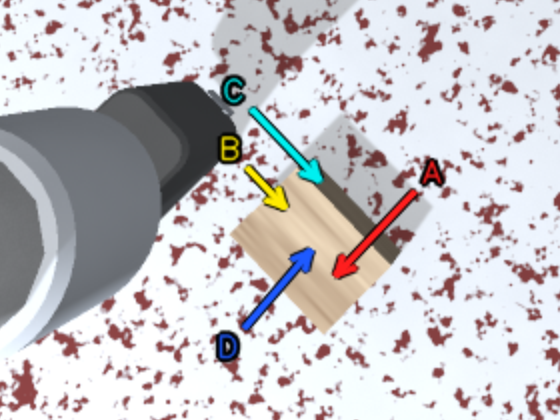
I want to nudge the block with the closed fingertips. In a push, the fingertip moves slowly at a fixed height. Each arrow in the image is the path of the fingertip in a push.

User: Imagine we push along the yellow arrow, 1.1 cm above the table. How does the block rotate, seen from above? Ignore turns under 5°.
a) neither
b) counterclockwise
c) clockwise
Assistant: a
